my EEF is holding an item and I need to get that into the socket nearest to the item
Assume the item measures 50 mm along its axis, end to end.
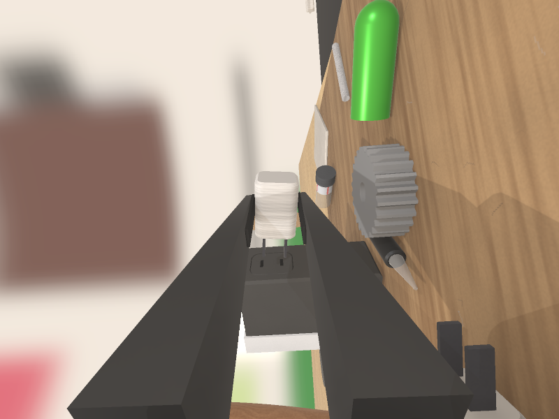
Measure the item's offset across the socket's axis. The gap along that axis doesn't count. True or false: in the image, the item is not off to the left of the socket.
True

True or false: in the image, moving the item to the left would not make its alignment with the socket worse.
True

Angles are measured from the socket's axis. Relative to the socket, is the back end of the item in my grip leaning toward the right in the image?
Yes

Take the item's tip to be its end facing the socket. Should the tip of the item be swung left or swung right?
It should be swung right.

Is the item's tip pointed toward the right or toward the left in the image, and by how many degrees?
Toward the left, 6°

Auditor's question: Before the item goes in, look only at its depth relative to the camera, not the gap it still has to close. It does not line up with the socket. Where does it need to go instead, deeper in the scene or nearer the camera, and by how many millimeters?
Deeper in the scene, 6.5 mm
